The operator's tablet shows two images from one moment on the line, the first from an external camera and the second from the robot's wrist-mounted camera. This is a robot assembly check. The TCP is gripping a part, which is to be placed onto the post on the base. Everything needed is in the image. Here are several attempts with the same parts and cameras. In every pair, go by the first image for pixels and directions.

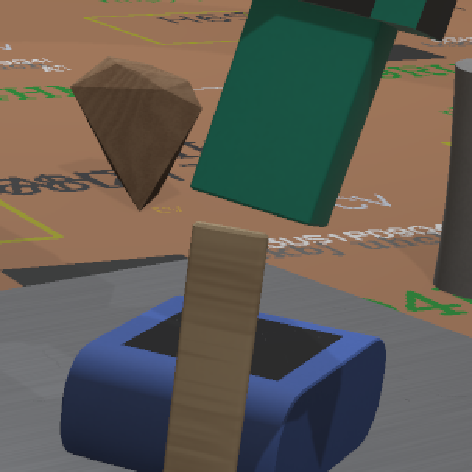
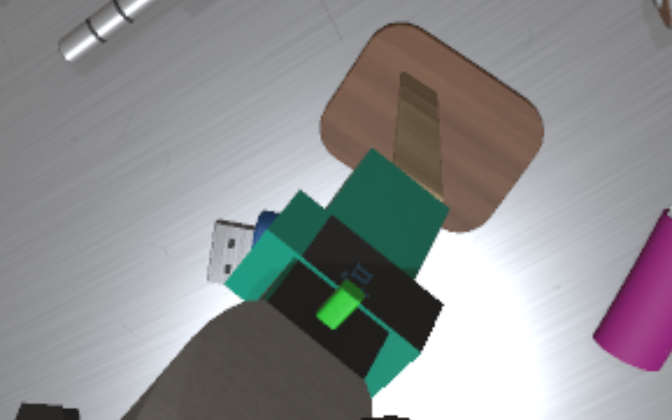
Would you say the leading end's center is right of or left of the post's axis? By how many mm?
Right, 2.6 mm
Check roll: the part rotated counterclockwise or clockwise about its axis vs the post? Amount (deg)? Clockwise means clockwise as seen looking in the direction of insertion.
Clockwise, 2°
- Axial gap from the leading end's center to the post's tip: 2.2 mm

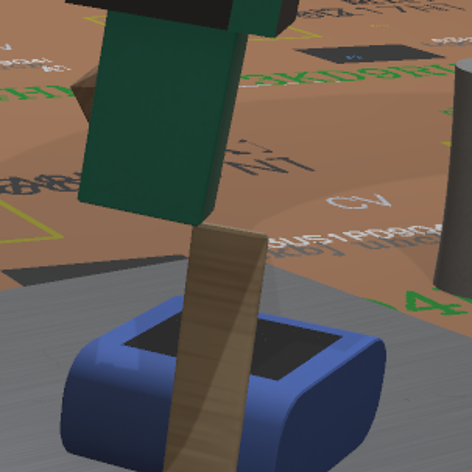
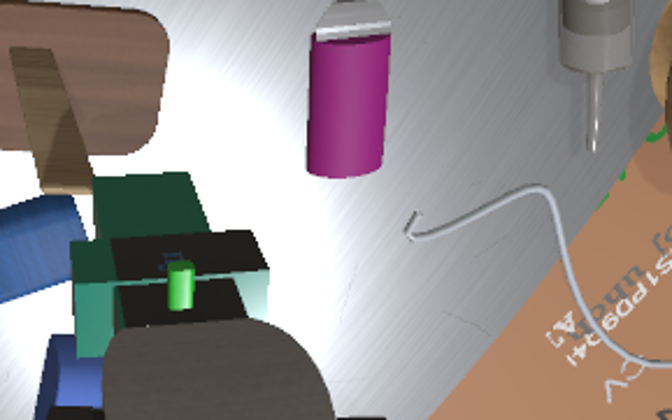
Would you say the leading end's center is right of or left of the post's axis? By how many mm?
Left, 9.6 mm
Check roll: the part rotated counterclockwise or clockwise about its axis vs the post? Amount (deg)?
Counterclockwise, 9°
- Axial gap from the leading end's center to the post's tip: 0.8 mm
